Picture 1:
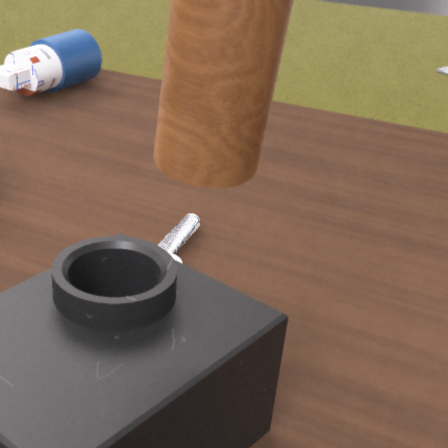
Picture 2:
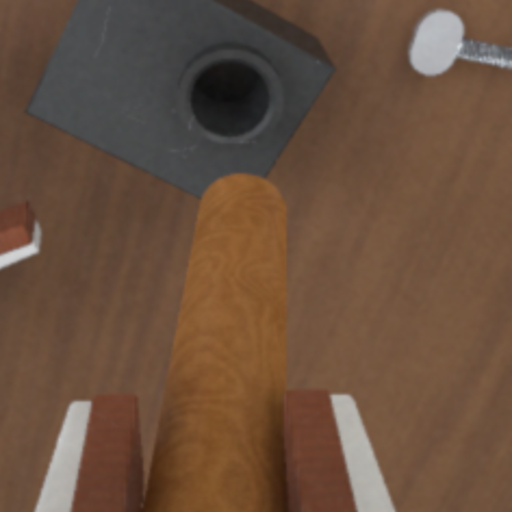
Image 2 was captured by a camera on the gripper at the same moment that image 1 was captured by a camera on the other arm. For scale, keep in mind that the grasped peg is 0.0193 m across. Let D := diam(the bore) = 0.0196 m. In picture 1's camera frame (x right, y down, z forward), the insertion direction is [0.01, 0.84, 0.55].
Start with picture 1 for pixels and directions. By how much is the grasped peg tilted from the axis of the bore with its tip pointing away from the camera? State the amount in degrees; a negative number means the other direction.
+6.7

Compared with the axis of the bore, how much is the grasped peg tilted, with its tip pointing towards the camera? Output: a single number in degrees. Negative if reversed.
-6.7

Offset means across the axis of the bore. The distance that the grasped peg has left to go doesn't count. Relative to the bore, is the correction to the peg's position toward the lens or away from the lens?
Away from the lens

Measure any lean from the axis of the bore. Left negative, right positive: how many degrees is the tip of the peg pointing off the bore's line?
-3.9°

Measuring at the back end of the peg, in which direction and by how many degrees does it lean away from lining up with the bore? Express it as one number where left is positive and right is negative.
-3.9°
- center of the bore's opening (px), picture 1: (114, 267)
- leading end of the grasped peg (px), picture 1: (205, 159)
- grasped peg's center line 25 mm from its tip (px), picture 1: (226, 28)
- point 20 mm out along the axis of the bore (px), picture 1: (114, 180)
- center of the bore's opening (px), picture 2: (230, 101)
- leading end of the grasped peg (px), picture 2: (242, 211)
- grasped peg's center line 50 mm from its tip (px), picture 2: (227, 375)
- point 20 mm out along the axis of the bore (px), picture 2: (233, 131)
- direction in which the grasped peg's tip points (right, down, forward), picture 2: [0.10, -0.49, 0.87]
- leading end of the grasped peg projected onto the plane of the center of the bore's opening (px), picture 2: (237, 165)
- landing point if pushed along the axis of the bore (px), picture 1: (196, 274)

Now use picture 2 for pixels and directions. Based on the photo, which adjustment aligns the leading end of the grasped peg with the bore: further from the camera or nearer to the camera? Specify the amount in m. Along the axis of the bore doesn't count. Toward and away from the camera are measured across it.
nearer, 0.017 m

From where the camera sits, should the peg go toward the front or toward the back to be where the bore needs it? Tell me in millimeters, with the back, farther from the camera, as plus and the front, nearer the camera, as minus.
-17 mm
